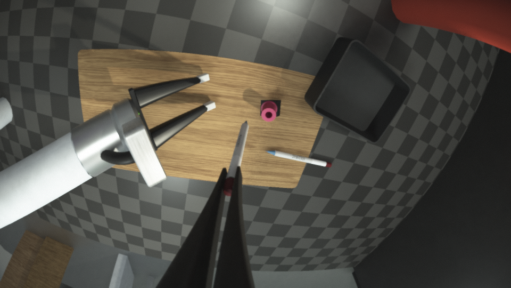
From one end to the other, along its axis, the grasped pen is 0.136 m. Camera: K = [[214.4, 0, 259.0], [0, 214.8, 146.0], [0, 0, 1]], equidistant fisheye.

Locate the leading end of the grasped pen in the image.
(246, 120)
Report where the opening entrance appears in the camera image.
(268, 115)
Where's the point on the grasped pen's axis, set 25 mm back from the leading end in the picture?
(244, 128)
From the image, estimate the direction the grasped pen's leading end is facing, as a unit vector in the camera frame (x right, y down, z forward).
[0.04, -0.49, 0.87]
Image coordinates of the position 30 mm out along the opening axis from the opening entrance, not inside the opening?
(268, 124)
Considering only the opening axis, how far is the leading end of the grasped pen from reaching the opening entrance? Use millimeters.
Can't tell exactly from this far: roughly 30 to 61 mm. A closer look would settle it.
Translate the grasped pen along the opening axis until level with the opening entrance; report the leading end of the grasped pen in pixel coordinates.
(249, 110)
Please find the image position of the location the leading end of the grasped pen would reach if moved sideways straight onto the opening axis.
(268, 125)
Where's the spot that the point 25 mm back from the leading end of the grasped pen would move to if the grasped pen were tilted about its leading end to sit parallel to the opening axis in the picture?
(244, 129)
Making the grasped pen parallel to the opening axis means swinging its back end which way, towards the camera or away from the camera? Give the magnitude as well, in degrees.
2° away
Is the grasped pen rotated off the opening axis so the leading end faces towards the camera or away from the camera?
Away
